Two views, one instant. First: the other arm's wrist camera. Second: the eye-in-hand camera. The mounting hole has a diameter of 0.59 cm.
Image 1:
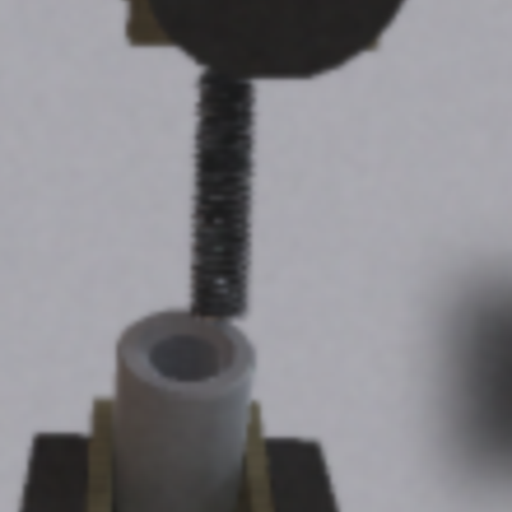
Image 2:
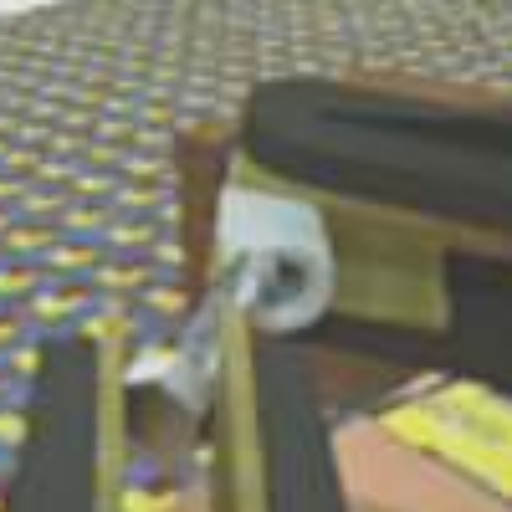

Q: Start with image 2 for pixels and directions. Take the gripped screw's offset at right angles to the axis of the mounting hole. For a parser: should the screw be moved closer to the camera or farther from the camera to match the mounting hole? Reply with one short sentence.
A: It should be moved farther from the camera.

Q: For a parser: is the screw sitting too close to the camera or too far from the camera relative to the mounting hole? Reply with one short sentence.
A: It is too close to the camera.

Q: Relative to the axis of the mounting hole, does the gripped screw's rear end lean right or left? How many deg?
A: left, 21 degrees

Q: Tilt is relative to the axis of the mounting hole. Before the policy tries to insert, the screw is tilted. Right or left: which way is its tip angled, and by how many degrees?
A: Right, 21 degrees

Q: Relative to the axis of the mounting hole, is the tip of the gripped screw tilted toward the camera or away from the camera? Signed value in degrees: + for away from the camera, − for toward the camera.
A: +5

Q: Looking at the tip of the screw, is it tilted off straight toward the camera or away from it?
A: Away

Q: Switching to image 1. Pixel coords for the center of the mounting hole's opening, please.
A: (186,349)

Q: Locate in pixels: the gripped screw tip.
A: (218,314)

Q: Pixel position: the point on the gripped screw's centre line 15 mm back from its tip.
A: (225,128)

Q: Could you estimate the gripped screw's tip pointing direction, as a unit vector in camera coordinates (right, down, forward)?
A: [-0.04, 0.96, 0.29]

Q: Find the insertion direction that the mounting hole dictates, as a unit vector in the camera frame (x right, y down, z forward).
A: [-0.09, 0.79, 0.61]

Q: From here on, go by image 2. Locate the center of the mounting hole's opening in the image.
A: (280,288)

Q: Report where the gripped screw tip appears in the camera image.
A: (253,268)

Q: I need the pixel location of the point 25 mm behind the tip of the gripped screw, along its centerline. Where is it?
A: (165,410)

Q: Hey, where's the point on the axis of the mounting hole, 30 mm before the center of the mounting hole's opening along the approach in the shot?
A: (312,486)

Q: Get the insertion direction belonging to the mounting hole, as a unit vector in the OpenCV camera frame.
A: [-0.07, -0.49, 0.87]

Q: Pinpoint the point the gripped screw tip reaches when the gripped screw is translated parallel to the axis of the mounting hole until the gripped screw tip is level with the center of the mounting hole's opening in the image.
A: (253,263)

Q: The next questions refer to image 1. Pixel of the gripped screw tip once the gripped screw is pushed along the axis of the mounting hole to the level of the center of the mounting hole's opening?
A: (217,324)
